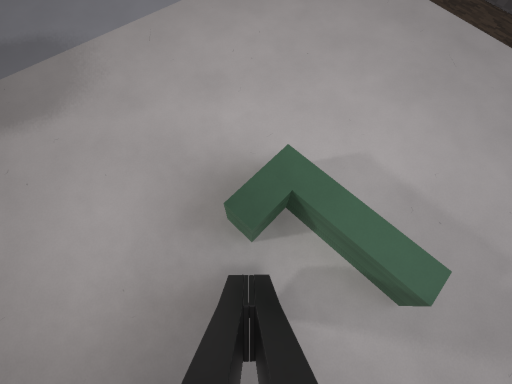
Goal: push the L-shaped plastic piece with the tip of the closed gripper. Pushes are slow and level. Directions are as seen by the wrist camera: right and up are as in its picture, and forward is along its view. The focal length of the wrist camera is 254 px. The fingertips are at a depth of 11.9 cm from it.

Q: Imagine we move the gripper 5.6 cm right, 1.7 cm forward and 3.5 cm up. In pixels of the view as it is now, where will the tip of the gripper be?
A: [353, 218]

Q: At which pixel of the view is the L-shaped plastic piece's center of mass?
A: [322, 218]

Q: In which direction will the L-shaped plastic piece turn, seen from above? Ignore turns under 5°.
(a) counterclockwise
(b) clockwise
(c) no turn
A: a
